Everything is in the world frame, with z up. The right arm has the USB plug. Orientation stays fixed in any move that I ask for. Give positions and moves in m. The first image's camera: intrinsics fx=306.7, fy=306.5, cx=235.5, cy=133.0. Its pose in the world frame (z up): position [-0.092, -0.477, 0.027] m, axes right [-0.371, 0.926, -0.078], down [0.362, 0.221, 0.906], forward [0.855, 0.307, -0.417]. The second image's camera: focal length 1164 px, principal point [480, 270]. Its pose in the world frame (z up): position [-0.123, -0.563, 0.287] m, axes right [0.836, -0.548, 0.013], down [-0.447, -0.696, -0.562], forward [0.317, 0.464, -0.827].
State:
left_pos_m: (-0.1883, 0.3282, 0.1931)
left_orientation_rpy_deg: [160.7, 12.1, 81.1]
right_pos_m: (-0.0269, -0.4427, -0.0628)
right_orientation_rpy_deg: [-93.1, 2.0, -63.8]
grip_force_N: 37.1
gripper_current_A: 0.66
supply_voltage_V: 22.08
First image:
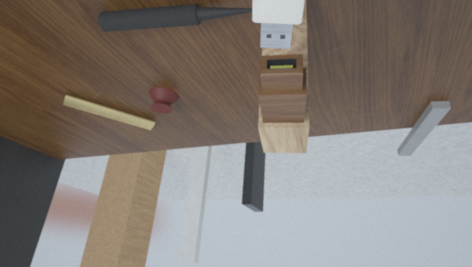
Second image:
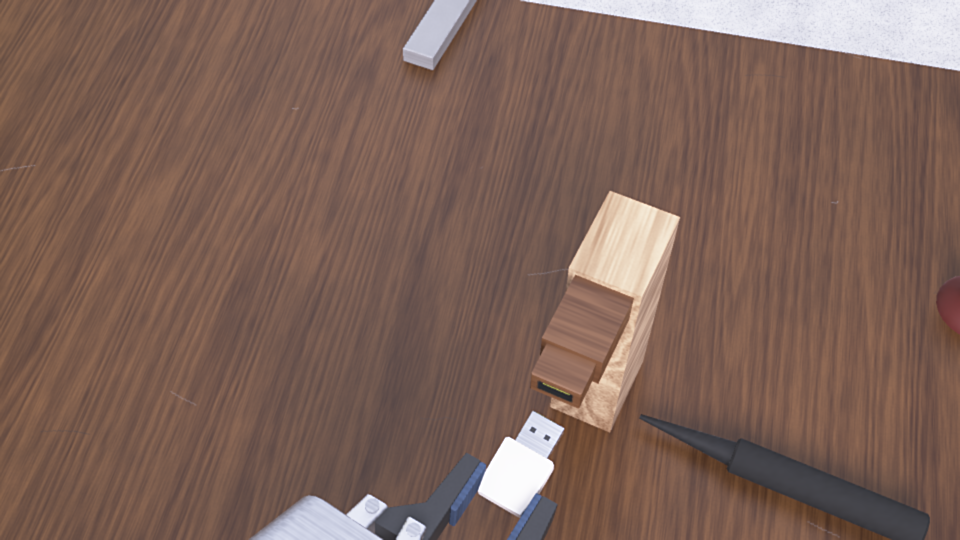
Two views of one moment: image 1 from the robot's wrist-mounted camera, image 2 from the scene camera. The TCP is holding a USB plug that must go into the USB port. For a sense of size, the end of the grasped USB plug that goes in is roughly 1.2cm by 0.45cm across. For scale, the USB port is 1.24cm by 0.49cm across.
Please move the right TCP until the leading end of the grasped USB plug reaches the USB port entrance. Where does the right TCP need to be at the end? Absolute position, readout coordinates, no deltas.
(-0.0195, -0.4356, -0.0611)
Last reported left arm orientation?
[160.7, 12.1, 81.1]
